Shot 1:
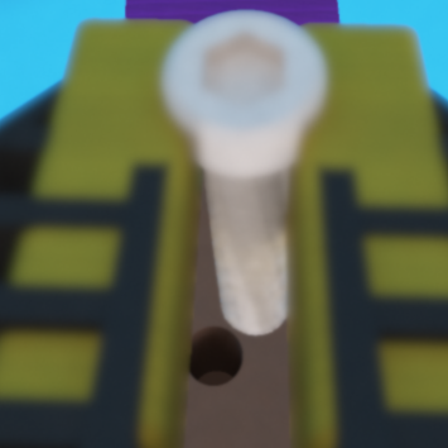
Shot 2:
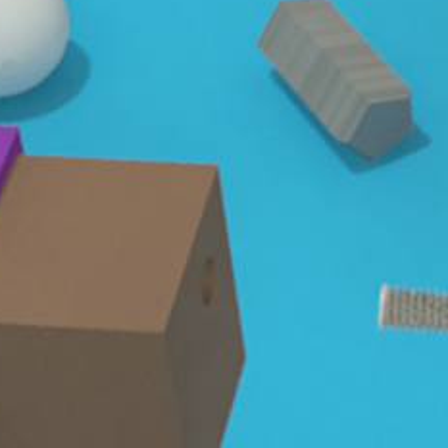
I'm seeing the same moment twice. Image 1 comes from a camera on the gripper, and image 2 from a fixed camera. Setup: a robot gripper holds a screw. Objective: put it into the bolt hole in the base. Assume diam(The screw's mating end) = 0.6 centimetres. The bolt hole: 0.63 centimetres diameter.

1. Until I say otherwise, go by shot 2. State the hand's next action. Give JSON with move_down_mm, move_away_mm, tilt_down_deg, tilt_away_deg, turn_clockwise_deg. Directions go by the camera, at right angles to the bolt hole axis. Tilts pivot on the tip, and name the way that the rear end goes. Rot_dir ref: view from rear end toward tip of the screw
{"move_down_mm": -2.0, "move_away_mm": 3.6, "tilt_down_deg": -2, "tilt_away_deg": -5, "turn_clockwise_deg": 0}

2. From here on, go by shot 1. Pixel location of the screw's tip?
[255, 302]

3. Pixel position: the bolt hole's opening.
[213, 355]

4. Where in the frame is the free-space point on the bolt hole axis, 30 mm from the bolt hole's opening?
[207, 266]

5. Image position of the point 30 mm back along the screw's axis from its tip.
[246, 117]

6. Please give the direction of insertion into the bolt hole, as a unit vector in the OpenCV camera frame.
[0.01, 0.51, 0.86]

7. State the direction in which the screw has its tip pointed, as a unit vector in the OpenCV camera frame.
[0.05, 0.58, 0.81]

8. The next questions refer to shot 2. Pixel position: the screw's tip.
[381, 306]

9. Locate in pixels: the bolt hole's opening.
[208, 280]

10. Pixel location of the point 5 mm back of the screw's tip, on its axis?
[420, 310]

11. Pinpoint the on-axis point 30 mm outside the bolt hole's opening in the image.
[435, 293]

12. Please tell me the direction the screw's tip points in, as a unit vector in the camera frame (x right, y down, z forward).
[-1.00, -0.09, 0.01]

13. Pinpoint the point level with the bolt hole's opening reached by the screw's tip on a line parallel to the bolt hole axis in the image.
[200, 296]

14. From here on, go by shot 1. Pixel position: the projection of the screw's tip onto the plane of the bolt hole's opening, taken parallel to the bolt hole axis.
[251, 365]
